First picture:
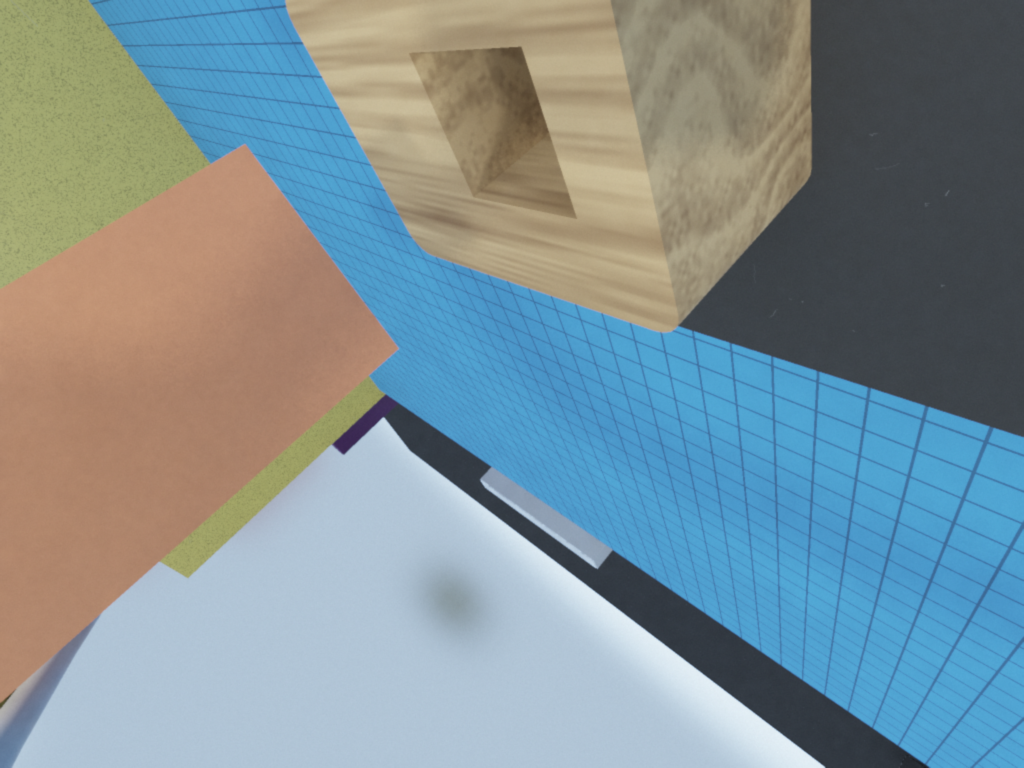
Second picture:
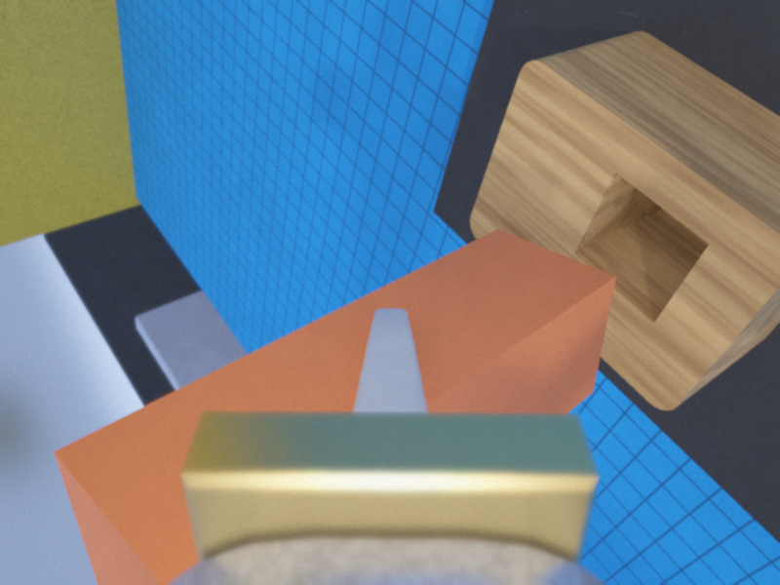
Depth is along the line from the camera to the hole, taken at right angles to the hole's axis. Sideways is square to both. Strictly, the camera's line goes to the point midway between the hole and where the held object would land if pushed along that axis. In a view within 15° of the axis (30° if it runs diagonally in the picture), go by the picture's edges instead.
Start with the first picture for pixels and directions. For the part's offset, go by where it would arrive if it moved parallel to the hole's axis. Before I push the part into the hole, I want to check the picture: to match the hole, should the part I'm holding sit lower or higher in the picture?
lower
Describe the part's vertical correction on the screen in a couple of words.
Move it down
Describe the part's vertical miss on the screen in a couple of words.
Too far up
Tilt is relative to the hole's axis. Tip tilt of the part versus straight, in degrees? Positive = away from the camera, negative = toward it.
+6°
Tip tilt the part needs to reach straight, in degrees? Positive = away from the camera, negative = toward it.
-6°
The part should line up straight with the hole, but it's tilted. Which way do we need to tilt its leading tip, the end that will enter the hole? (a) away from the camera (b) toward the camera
b
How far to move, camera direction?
7.0 mm away from the camera.
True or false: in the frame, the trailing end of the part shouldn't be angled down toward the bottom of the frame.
False
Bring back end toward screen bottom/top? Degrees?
Toward screen bottom, 2°
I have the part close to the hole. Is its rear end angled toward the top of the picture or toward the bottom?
Top
